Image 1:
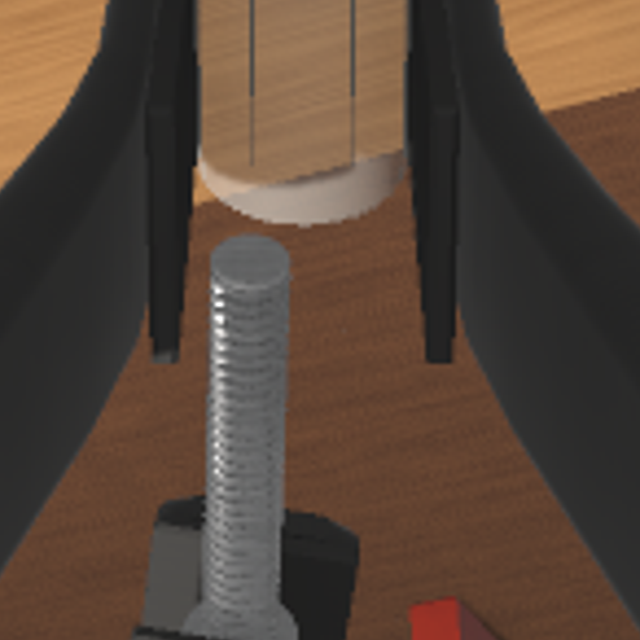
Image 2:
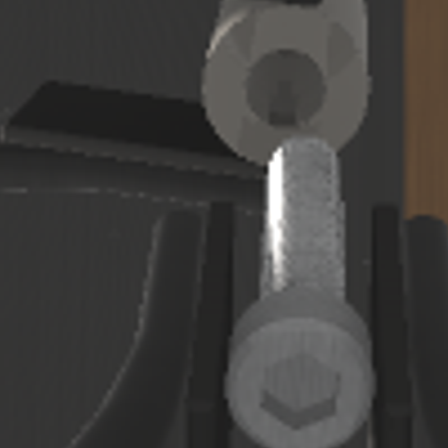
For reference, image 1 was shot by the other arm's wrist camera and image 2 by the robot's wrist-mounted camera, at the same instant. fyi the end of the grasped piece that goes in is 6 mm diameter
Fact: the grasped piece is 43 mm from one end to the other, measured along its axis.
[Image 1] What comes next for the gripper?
Move the grasped piece 4 mm to the right and 2 mm toward the viewer. Then guide it straight in.
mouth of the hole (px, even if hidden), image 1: (302, 158)
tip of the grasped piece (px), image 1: (250, 258)
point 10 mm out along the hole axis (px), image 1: (302, 275)
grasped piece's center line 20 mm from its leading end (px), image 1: (244, 470)
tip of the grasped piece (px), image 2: (304, 168)
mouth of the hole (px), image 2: (285, 88)
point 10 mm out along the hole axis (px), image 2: (282, 119)
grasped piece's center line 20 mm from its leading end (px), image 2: (302, 256)
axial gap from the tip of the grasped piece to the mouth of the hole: 10 mm
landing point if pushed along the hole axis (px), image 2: (306, 133)
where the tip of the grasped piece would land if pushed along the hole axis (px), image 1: (249, 138)
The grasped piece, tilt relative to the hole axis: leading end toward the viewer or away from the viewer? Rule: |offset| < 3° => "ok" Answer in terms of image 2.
ok
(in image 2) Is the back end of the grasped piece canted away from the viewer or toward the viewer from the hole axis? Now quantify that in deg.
away, 2°
